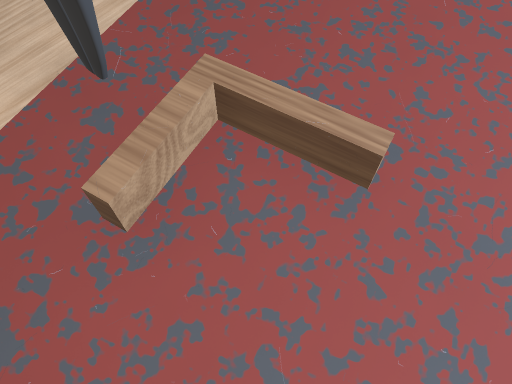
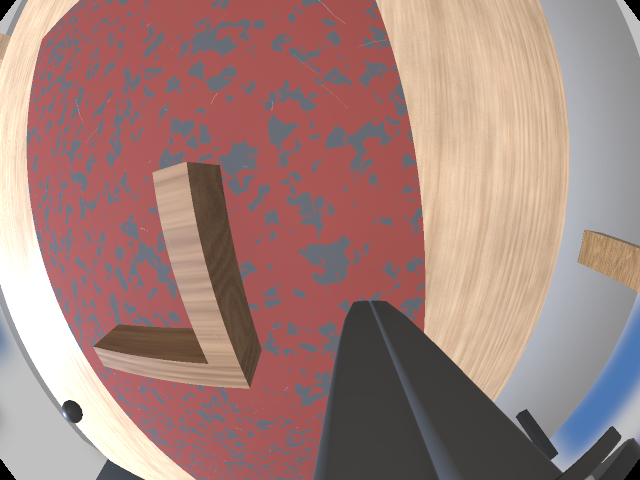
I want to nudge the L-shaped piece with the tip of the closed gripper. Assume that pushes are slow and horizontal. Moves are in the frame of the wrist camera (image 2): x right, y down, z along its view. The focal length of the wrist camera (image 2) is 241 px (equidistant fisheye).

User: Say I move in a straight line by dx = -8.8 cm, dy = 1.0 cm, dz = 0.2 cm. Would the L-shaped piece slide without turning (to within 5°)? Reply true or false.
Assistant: true

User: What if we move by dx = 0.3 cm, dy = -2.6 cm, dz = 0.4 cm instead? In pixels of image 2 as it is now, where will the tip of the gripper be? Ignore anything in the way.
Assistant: (374, 247)

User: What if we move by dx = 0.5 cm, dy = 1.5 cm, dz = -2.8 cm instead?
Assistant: (393, 358)
